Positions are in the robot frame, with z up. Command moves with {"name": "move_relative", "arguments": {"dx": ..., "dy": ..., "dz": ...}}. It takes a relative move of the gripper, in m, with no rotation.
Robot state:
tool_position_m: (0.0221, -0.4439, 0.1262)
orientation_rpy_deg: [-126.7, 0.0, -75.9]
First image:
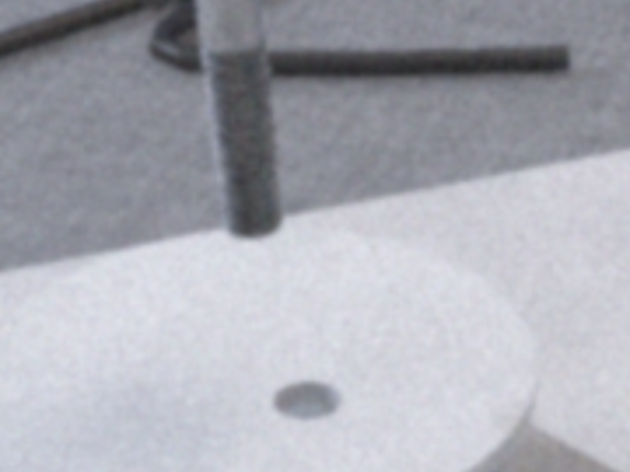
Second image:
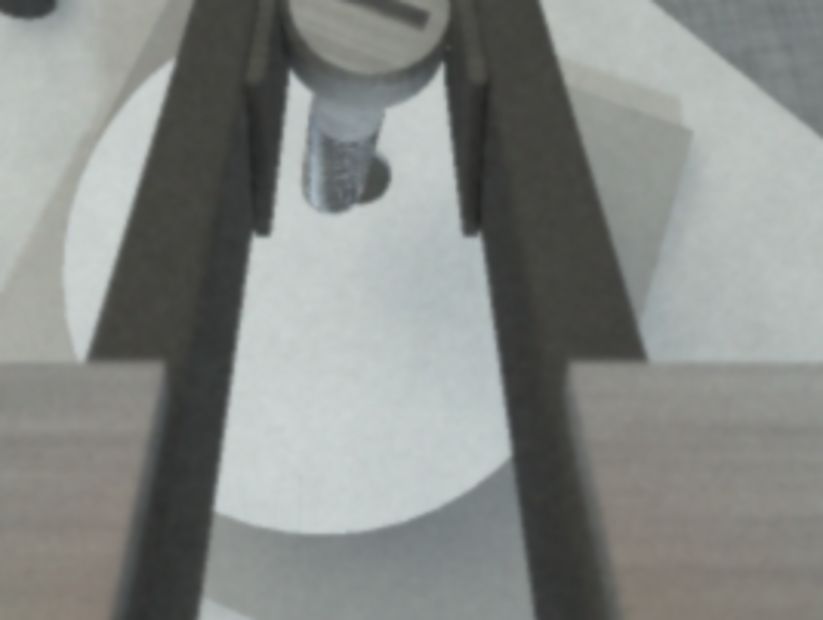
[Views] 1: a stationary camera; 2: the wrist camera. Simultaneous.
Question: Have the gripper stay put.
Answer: {"name": "move_relative", "arguments": {"dx": 0.0000, "dy": 0.0000, "dz": 0.0000}}
